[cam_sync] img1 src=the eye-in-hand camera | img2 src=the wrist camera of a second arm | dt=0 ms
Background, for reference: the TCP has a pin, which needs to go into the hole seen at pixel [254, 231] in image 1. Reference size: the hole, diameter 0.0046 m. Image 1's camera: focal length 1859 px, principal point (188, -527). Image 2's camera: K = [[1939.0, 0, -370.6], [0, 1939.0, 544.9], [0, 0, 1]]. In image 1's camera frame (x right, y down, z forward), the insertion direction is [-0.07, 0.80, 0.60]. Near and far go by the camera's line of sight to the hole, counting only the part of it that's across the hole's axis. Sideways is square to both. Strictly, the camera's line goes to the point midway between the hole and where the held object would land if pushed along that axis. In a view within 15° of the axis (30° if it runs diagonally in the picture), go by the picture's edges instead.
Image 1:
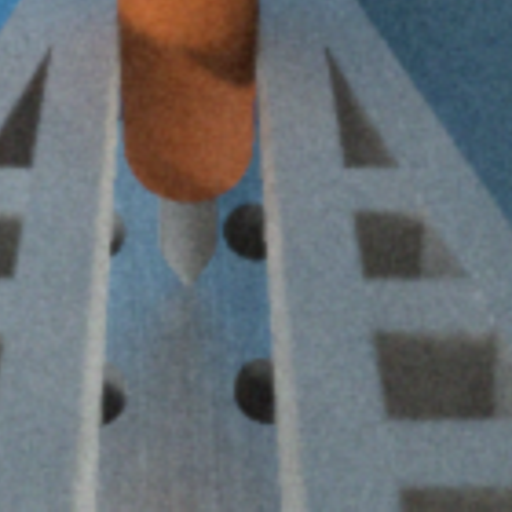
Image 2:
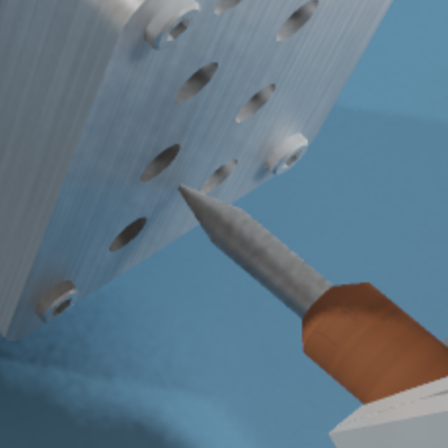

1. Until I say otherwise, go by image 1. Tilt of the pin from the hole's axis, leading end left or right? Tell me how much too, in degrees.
right, 3°
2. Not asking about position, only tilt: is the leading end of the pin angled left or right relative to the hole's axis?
right
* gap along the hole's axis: 0.2 mm
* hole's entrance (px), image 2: (128, 234)
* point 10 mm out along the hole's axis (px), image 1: (267, 153)
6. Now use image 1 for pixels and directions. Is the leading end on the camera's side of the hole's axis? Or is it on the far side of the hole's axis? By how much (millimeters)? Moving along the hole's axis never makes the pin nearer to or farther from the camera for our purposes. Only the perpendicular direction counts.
camera's side, 5.0 mm
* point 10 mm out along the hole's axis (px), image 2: (197, 308)
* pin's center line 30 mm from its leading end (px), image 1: (188, 52)
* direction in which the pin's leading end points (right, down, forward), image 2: [-0.63, -0.68, 0.36]
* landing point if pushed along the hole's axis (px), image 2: (178, 185)
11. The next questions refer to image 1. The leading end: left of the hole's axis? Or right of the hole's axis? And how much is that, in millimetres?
left, 4.2 mm
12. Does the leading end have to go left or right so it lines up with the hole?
right
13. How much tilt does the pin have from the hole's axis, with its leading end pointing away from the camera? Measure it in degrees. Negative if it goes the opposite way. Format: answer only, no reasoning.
4
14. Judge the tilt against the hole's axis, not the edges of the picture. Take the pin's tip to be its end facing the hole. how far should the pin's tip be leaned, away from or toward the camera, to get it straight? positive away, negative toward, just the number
-4°
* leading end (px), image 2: (180, 186)
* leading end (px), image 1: (188, 282)
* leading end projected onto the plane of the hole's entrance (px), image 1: (188, 284)
